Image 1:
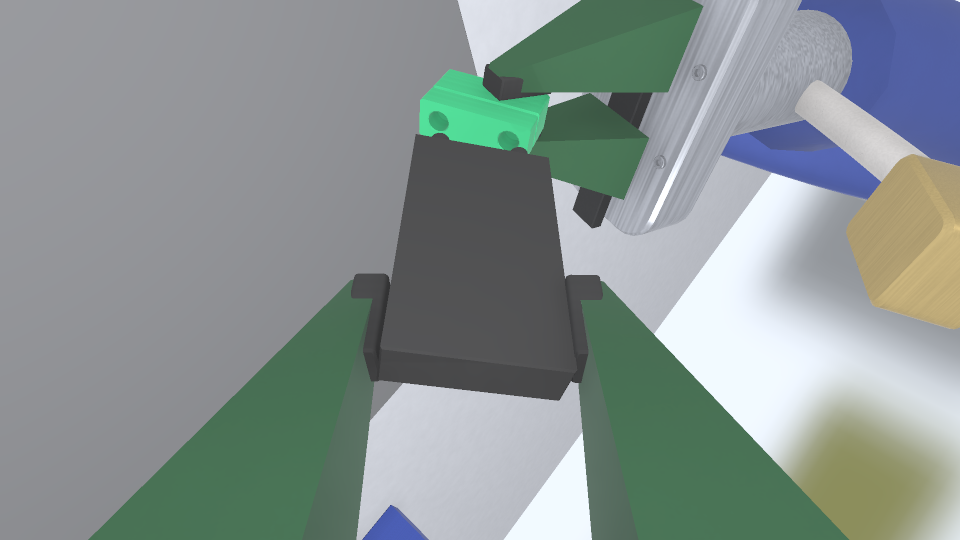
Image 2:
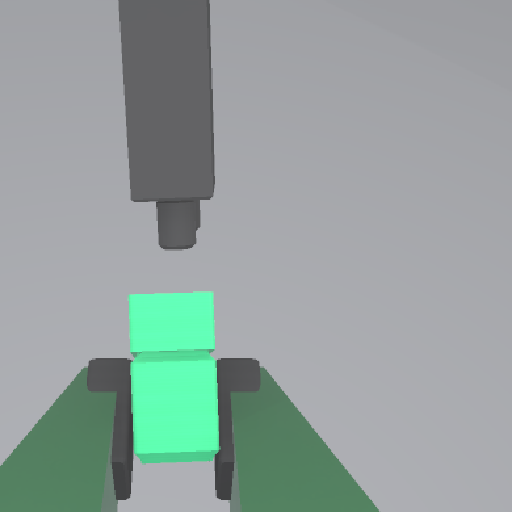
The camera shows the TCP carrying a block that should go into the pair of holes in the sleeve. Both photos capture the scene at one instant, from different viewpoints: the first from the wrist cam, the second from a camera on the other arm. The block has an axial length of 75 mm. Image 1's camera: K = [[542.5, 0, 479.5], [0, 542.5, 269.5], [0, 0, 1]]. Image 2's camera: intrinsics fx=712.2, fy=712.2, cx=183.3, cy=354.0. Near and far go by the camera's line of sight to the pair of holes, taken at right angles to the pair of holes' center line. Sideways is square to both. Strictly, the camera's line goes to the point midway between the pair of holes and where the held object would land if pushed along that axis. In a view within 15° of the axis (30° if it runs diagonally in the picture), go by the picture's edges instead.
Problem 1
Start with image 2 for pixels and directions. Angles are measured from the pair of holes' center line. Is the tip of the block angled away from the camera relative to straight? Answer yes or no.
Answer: yes
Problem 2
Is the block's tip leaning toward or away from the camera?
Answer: It's leaning away from the camera.
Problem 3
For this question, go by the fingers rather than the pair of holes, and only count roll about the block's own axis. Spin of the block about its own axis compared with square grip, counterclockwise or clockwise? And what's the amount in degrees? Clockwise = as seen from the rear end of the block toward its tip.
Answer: 11.5° clockwise
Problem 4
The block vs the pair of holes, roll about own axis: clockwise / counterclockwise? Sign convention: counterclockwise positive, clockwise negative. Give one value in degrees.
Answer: -5.6
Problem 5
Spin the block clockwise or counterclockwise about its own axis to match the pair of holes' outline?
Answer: counterclockwise
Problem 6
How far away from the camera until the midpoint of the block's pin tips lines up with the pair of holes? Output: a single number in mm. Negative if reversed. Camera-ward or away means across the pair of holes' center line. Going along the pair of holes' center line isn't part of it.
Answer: 5.6
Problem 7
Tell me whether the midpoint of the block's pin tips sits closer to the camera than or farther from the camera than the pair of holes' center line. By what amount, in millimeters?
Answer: 5.6 mm closer
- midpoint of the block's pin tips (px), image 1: [479, 147]
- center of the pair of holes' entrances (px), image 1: [472, 131]
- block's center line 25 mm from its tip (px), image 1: [478, 203]
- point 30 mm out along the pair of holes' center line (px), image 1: [433, 185]
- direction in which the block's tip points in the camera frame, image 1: [0.01, -0.72, 0.69]
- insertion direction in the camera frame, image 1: [0.33, -0.65, 0.69]
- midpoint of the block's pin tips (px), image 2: [181, 238]
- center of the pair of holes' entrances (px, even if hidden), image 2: [169, 307]
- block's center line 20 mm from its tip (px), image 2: [175, 105]
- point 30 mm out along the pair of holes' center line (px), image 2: [162, 130]
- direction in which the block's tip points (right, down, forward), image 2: [0.04, 0.96, 0.28]
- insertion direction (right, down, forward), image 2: [0.04, 1.00, -0.05]
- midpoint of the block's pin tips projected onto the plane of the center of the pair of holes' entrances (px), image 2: [184, 303]
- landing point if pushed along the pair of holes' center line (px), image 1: [491, 129]
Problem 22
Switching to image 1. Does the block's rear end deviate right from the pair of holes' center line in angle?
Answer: yes
